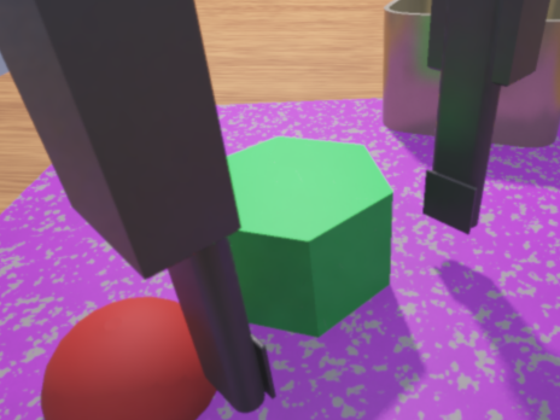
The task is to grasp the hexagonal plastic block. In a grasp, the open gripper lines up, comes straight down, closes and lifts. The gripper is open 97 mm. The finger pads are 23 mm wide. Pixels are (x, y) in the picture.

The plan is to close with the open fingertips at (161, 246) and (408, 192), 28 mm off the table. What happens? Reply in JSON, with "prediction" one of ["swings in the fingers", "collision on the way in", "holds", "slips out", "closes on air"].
{"prediction": "holds"}
